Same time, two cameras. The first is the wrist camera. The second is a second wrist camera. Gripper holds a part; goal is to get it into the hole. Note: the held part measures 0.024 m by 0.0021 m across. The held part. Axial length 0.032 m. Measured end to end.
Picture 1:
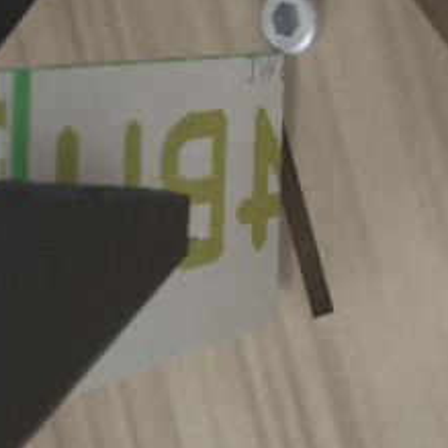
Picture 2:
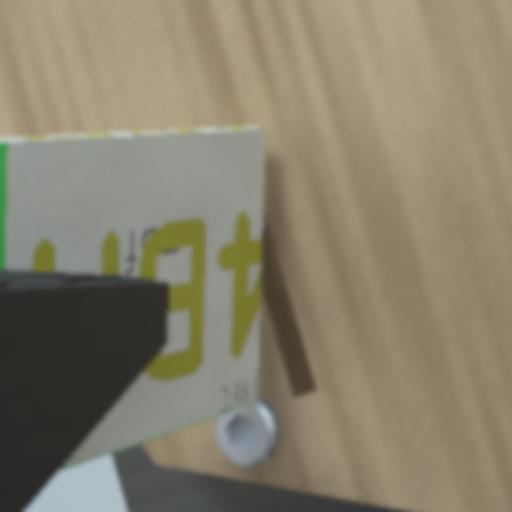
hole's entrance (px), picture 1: (288, 183)
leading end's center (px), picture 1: (271, 187)
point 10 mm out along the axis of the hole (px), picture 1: (211, 197)
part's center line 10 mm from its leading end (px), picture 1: (199, 202)
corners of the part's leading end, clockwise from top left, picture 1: (265, 52), (285, 53), (277, 322), (257, 319)
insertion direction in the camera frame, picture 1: [0.50, -0.03, 0.86]
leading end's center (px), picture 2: (252, 264)
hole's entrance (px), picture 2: (266, 262)
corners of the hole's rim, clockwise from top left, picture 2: (216, 136), (239, 127), (317, 392), (293, 399)
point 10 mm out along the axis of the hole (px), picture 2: (205, 276)
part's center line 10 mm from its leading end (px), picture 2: (179, 279)
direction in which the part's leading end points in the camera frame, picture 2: [0.42, -0.02, 0.91]
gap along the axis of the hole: 2.4 mm
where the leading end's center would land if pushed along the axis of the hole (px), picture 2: (266, 261)
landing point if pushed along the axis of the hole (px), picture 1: (288, 184)
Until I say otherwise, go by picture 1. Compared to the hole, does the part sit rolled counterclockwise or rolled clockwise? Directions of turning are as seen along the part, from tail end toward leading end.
clockwise
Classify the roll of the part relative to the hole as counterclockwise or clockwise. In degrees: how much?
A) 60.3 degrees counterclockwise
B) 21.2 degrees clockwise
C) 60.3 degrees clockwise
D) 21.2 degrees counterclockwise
B
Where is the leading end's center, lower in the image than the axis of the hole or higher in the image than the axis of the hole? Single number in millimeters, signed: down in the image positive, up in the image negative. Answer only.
0.1
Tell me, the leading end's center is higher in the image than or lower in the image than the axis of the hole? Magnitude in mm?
0.1 mm lower
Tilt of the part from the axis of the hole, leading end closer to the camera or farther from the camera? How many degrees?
5.1 degrees farther
